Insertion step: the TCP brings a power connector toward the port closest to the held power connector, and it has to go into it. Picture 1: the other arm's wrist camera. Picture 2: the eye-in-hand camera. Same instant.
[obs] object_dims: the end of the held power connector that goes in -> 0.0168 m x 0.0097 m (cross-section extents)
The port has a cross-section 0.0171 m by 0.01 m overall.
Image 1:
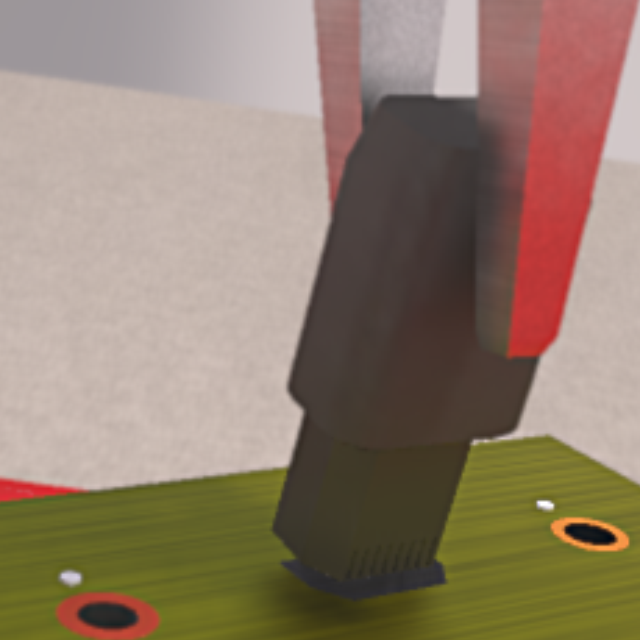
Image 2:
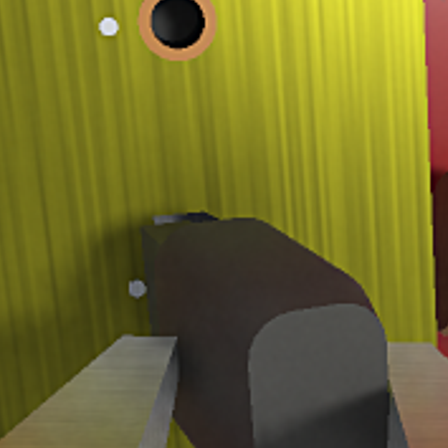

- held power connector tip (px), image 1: (361, 548)
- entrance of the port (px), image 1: (372, 571)
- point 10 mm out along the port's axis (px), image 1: (387, 482)
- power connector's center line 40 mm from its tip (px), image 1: (465, 200)
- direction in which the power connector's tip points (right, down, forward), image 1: [-0.24, 0.88, 0.42]
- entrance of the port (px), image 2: (201, 281)
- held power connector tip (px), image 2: (186, 289)
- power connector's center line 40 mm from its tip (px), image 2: (293, 392)
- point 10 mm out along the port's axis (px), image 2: (209, 303)
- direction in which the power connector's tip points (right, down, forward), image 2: [-0.36, -0.25, 0.90]
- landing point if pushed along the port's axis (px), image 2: (185, 285)
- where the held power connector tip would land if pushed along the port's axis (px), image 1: (359, 563)
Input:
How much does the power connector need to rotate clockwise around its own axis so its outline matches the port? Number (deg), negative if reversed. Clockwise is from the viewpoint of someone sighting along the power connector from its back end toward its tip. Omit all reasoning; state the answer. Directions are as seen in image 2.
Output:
0
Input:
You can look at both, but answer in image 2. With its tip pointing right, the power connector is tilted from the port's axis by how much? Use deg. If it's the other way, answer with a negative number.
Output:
-10
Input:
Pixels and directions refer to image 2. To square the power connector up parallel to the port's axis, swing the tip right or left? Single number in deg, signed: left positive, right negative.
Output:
-10
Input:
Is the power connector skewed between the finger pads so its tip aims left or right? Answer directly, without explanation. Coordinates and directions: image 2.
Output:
left
